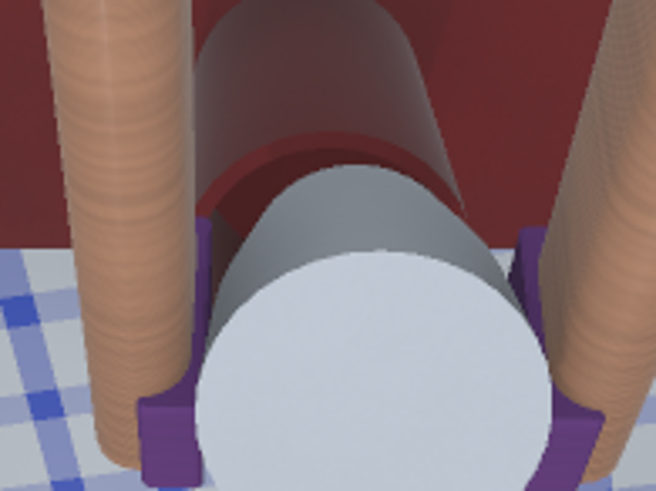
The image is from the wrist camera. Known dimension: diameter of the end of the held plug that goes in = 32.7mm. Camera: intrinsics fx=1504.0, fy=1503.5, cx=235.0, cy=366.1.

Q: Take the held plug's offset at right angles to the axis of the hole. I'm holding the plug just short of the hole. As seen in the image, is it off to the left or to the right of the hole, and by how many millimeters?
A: To the right, 3.4 mm
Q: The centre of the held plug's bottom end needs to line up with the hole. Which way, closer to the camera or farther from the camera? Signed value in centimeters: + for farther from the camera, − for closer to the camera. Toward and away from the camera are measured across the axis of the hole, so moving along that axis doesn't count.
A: 0.44
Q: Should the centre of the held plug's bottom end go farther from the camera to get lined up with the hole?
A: Yes
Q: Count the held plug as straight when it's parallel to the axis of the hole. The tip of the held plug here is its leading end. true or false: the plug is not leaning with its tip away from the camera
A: false
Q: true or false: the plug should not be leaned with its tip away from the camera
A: true
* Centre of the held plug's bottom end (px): (353,265)
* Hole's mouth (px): (326,270)
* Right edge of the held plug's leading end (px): (459,251)
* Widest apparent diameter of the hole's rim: 262 px
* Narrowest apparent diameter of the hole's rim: 233 px
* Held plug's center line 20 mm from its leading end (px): (362,338)
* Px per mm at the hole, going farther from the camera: 7.1
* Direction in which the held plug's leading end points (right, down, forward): [0.02, -0.45, 0.89]
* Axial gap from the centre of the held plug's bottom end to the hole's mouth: 0.85 cm
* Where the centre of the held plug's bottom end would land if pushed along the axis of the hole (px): (348,235)
